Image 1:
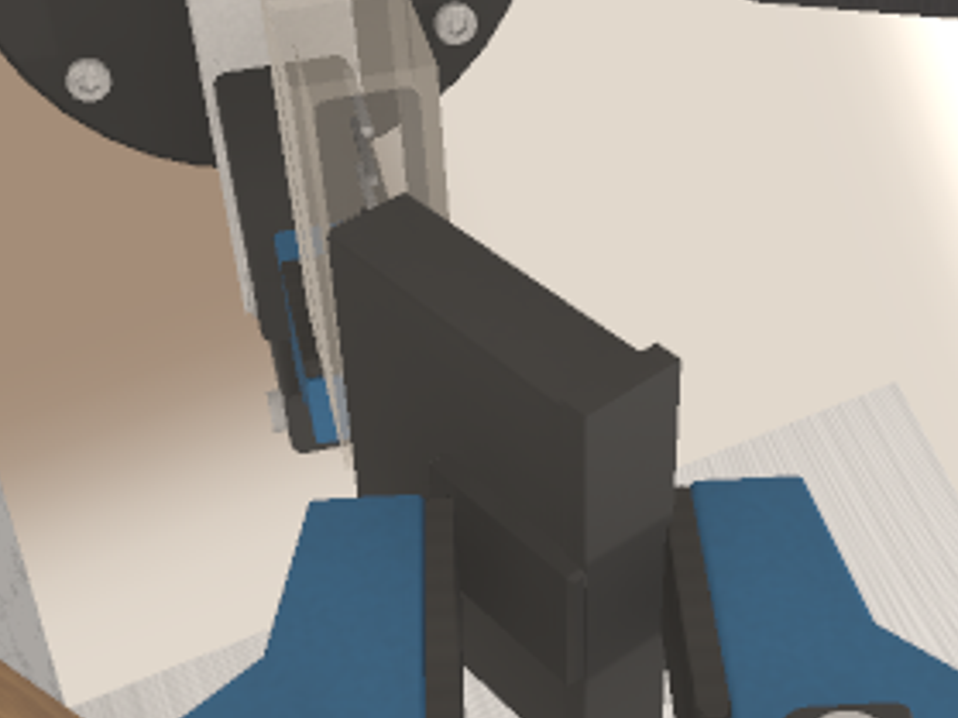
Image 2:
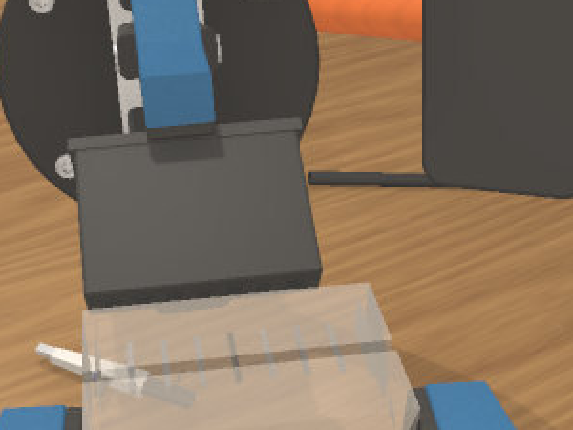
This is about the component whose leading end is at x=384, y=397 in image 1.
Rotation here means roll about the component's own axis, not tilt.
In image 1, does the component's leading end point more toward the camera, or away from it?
away
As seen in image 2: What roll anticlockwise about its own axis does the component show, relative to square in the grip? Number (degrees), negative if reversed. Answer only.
0
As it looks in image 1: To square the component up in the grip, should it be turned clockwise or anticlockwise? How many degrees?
0°
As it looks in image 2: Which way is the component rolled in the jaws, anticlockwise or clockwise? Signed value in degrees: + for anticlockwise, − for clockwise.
0
